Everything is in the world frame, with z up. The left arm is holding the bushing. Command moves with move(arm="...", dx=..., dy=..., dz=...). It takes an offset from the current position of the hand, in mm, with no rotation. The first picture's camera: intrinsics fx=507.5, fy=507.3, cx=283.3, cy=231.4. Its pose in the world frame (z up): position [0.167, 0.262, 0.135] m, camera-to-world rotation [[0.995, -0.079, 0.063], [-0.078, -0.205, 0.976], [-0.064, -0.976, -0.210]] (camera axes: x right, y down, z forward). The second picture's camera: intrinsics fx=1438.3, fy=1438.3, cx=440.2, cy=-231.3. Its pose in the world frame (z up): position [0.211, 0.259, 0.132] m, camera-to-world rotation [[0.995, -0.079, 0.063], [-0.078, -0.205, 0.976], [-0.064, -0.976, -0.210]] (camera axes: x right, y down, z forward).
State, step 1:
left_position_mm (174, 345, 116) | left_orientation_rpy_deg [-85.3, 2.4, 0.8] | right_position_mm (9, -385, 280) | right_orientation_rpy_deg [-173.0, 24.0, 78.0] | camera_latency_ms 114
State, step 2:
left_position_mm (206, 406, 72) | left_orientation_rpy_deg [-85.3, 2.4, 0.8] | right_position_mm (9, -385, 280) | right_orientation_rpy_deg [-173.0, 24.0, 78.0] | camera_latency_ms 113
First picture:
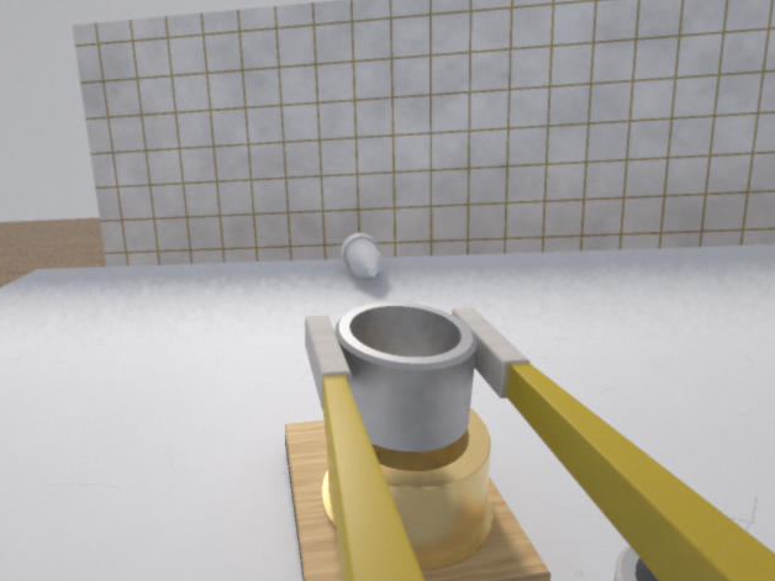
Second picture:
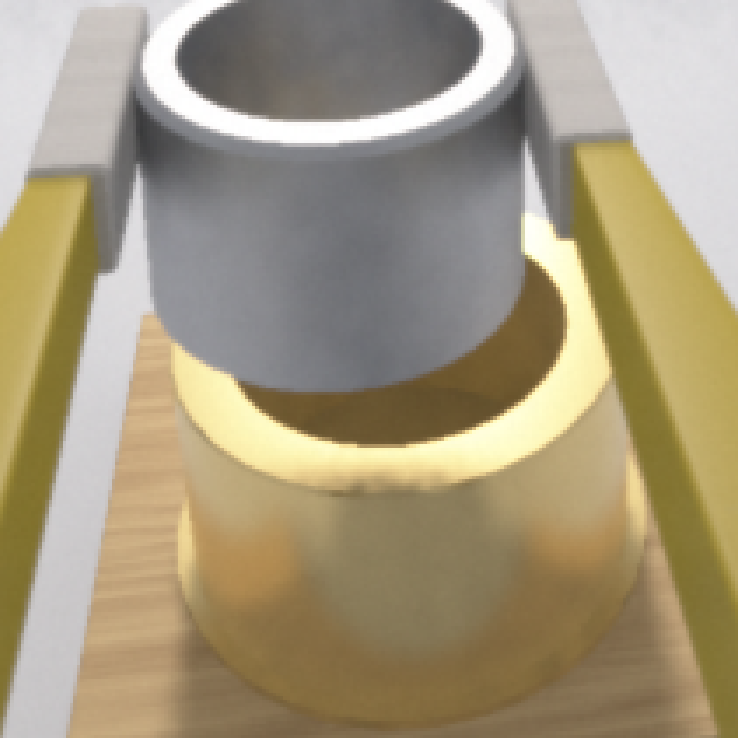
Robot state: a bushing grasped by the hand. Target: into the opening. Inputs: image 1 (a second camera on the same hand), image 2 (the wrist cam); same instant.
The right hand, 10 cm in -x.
move(arm="right", dx=-100, dy=0, dz=0)
